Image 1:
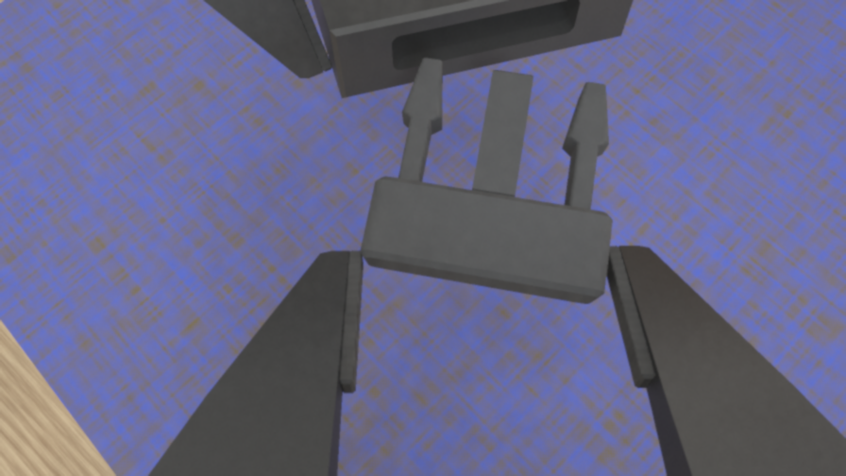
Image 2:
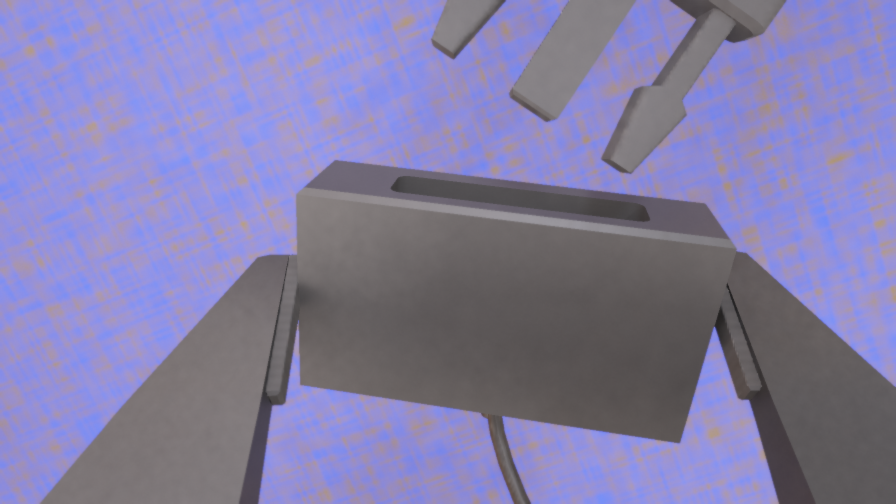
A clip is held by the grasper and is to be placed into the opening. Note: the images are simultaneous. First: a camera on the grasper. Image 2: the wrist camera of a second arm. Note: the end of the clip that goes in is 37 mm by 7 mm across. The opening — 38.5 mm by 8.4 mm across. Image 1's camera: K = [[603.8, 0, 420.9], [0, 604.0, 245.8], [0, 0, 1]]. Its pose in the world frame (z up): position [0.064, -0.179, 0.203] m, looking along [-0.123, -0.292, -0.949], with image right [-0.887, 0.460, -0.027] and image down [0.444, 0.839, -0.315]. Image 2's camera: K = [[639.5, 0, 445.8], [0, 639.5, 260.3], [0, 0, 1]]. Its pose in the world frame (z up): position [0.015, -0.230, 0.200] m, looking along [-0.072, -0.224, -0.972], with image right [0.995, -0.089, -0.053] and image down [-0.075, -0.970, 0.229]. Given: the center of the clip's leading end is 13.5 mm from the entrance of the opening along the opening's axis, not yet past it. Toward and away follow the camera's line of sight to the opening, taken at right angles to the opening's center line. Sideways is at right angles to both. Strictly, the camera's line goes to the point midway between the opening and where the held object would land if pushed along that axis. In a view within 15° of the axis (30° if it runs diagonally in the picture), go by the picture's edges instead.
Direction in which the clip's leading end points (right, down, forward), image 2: [-0.55, 0.82, 0.15]
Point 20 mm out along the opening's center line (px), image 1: [524, 107]
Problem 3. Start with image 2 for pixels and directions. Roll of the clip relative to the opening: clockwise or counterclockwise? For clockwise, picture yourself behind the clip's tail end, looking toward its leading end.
Counterclockwise
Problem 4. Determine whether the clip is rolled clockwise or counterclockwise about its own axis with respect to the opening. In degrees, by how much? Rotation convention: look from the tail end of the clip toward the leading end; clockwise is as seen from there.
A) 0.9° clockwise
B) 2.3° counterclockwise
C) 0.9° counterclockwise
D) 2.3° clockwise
B
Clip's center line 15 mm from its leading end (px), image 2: [591, 15]
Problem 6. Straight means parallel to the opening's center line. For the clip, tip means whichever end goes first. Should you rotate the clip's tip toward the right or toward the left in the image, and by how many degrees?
Toward the right, 26.5°
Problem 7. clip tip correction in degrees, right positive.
26.5
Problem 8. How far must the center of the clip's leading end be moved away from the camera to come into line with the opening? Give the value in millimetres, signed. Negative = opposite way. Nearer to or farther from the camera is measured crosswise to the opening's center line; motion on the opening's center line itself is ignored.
0.4
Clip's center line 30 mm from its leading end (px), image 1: [486, 234]
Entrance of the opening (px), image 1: [486, 34]
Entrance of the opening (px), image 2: [518, 197]
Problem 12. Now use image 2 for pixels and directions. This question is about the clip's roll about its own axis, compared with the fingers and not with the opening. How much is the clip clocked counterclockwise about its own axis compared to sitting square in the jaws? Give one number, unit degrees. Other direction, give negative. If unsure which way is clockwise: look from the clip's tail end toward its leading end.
1.6
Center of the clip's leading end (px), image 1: [511, 80]
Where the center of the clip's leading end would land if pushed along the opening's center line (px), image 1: [487, 33]
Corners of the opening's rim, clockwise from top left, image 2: [399, 174], [643, 203], [652, 223], [388, 190]
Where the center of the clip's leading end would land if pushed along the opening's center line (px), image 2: [518, 198]
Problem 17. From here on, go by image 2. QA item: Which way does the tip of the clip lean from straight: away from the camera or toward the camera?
The tip leans 17.9° toward the camera.
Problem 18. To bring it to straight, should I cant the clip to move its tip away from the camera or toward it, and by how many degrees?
Tip away from the camera, 17.9°
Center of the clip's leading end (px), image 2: [530, 108]
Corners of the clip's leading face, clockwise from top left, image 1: [422, 57], [607, 84], [597, 103], [423, 77]
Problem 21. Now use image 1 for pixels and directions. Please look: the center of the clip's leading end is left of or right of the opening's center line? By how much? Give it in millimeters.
Right, 0.2 mm
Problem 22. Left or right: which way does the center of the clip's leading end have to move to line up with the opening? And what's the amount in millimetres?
Left, 0.2 mm
